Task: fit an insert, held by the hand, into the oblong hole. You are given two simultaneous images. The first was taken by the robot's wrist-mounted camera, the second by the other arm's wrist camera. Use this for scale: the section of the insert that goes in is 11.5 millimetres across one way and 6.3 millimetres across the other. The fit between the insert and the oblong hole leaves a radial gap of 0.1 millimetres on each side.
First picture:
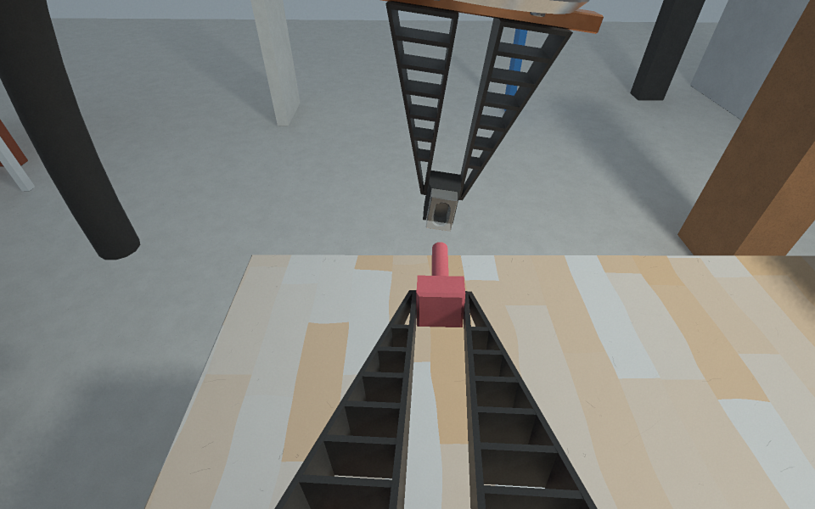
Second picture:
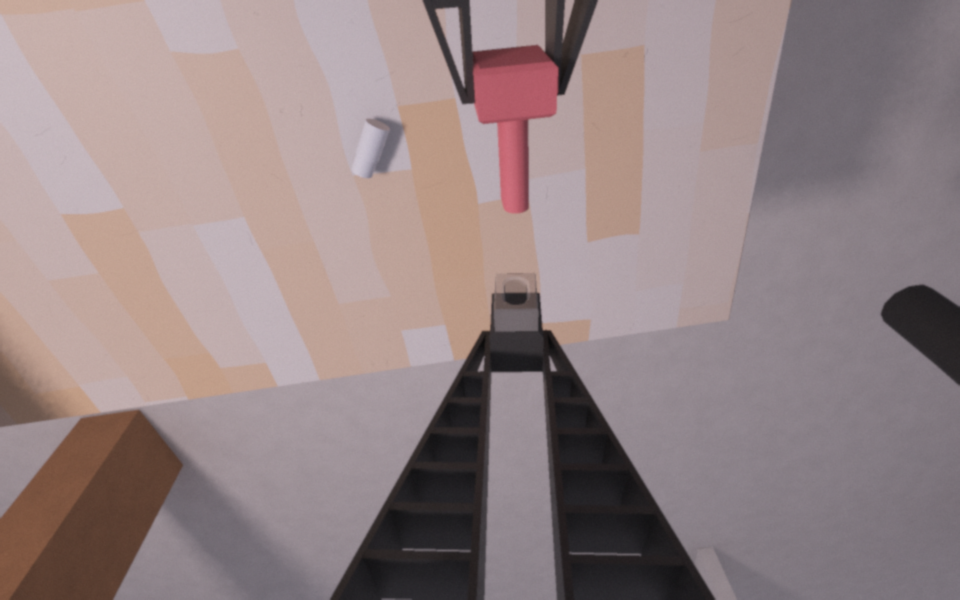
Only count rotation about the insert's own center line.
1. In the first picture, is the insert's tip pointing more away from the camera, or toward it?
Away
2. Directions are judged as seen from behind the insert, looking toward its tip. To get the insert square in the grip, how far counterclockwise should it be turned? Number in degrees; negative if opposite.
1
